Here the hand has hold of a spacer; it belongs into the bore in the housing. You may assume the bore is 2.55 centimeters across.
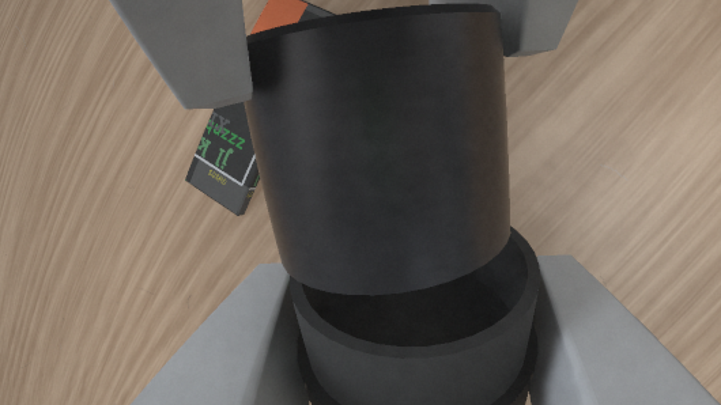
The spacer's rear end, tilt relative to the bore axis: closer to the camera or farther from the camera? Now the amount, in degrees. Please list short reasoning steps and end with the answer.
If it were straight, the spacer would be seen about 57° from end-on
It's seen about 65° from end-on
Its rear end leans 65 - 57 = 8° farther from the camera, so its leading end points closer to the camera
Answer: Farther, 8°
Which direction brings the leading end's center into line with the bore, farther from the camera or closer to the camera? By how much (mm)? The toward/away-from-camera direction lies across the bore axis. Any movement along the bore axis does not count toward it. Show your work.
Leading end at [394, 231], bore at [414, 262]
Gap along the axis ≈ 4.9 mm
Pushed straight in, it lands at [396, 268]
Its miss has a component of 5.6 px closer to the camera
Scale that way ≈ 5.5 px/mm
Offset = 5.6 / 5.5 = 1.0 mm
Answer: Farther, 1.0 mm
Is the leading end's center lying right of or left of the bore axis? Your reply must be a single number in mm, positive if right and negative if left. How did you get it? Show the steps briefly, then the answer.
Leading end at [394, 231], bore at [414, 262]
Gap along the axis ≈ 4.9 mm
Pushed straight in, it lands at [396, 268]
Its miss has a component of 18.1 px left
Scale that way ≈ 8.99 px/mm
Offset = 18.1 / 8.99 = 2.0 mm
Answer: -2.0
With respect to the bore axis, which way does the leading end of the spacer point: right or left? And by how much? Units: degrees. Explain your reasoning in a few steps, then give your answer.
Leading end at [394, 231]
20 mm back along its center line: [368, 34]
If it were straight, that would be at [384, 35]
The difference has a component of 17.4 px left
At about 11.4 px/mm, that's 17.4 / 11.4 = 1.5 mm
Its rear end leans asin(1.5 / 20) = 4° that way, so its leading end points right
Answer: Right, 4°
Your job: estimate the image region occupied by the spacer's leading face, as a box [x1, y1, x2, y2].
[280, 190, 510, 295]
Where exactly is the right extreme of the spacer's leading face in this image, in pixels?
[507, 218]
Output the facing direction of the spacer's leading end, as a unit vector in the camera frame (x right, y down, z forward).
[0.10, 0.88, 0.47]
